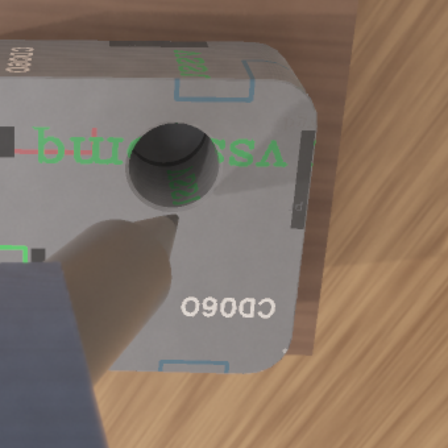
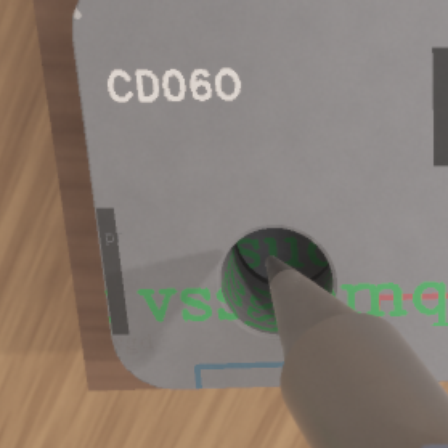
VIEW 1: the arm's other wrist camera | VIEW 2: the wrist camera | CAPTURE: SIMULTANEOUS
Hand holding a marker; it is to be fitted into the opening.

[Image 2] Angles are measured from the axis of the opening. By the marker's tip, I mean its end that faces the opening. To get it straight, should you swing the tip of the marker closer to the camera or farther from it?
farther
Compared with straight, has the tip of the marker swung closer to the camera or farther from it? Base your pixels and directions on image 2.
closer
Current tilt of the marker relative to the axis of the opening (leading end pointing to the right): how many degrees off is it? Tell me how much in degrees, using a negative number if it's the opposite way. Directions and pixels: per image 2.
-20.3
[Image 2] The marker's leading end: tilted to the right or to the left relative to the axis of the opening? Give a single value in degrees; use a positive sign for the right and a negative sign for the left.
-20.3
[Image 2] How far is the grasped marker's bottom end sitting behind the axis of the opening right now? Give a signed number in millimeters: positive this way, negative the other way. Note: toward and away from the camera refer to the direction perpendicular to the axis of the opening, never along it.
-7.1
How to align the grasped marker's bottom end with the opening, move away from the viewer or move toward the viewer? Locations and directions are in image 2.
away
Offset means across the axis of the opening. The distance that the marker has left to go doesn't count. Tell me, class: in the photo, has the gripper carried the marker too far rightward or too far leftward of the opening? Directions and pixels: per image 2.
It has carried it too far leftward.
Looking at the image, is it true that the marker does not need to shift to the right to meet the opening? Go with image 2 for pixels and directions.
No
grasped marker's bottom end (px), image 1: (174, 218)
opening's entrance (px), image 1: (174, 167)
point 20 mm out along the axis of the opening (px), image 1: (181, 203)
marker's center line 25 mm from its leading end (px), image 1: (140, 250)
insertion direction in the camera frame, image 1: [0.05, -0.43, 0.90]
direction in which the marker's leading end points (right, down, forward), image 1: [0.37, -0.27, 0.89]
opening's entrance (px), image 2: (276, 283)
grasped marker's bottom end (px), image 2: (271, 261)
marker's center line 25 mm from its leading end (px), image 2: (317, 330)
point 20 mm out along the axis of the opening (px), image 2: (268, 324)
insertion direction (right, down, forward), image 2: [-0.07, -0.43, 0.90]
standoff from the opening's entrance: 10.5 mm
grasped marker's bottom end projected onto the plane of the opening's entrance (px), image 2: (275, 242)
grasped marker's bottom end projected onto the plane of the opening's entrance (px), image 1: (171, 199)
